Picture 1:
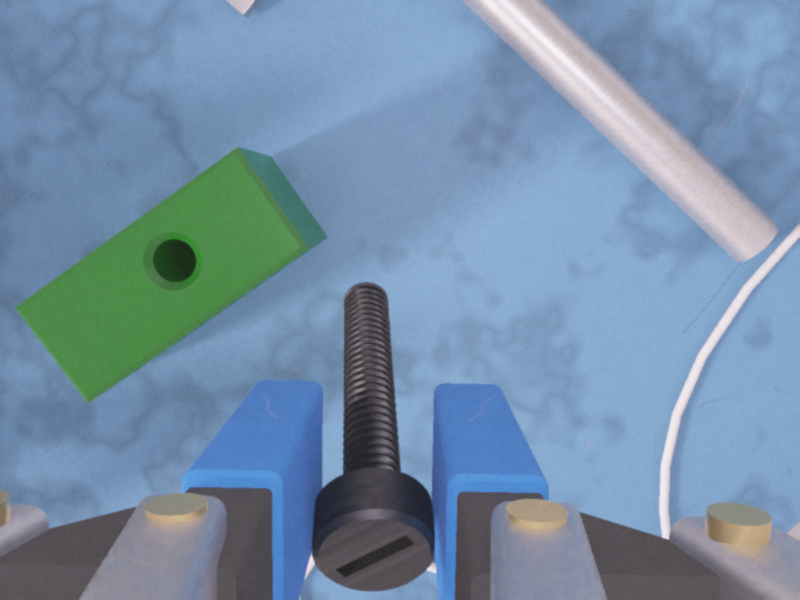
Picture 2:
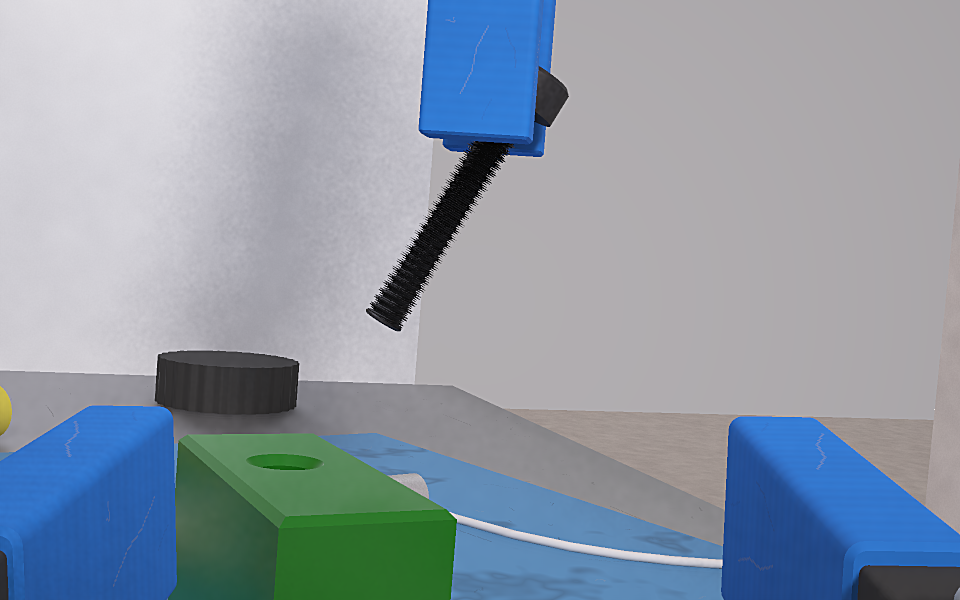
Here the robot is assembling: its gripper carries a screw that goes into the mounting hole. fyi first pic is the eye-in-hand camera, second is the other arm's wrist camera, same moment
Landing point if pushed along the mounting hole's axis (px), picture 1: (370, 286)
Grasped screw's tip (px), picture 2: (382, 321)
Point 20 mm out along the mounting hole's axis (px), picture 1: (139, 270)
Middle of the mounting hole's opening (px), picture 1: (172, 261)
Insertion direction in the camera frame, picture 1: [0.01, -0.13, 0.99]
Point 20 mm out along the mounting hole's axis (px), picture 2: (294, 332)
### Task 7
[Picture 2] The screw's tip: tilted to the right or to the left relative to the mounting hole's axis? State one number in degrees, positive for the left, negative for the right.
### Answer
27
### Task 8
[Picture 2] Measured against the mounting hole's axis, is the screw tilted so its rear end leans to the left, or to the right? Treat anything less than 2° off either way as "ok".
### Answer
Right
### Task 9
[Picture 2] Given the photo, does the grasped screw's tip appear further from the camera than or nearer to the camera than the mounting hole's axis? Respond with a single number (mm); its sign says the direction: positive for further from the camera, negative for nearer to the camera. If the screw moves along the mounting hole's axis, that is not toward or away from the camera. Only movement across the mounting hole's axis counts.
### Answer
37.4
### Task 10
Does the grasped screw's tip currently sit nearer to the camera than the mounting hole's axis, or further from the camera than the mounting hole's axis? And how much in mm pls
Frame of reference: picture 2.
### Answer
37.4 mm further
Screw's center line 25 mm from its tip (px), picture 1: (369, 392)
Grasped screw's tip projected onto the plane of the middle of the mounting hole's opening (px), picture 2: (374, 425)
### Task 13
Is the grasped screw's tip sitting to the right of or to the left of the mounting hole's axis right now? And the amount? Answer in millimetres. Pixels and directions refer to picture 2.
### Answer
14.5 mm right
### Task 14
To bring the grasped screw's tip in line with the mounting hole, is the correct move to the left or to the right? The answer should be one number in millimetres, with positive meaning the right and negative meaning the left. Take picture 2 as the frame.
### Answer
-14.5
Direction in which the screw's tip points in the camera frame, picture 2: [-0.53, 0.85, 0.04]
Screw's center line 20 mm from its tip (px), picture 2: (438, 231)
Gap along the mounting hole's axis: 19.8 mm
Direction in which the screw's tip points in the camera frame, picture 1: [-0.05, -0.57, 0.82]
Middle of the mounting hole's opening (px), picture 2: (285, 461)
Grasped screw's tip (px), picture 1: (366, 299)
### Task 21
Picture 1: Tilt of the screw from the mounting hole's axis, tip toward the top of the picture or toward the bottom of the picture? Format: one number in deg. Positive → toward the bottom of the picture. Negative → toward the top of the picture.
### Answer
-27
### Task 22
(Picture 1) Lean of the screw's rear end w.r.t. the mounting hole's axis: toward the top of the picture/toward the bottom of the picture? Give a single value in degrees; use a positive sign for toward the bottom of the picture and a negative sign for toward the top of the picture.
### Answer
27
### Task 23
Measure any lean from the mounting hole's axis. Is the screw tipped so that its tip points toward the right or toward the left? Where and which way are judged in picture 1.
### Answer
Its tip points toward the left.
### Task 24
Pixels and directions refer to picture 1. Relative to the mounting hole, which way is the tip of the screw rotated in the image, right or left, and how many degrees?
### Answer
Left, 3 degrees
